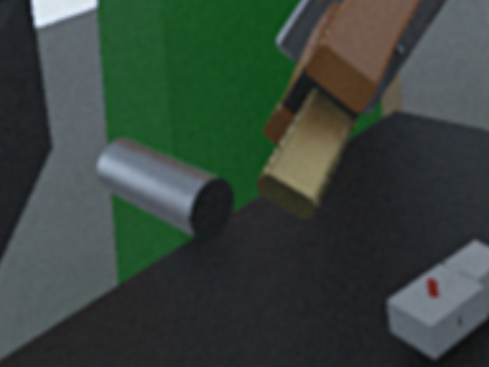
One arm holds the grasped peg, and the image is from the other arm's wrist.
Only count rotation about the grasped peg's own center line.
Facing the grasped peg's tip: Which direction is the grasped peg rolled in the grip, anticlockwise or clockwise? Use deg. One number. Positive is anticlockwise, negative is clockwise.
10
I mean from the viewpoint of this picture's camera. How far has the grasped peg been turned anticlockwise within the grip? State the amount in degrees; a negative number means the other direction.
10
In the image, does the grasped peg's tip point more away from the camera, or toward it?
toward
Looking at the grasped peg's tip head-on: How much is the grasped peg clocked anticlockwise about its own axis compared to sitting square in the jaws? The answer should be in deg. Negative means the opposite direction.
10
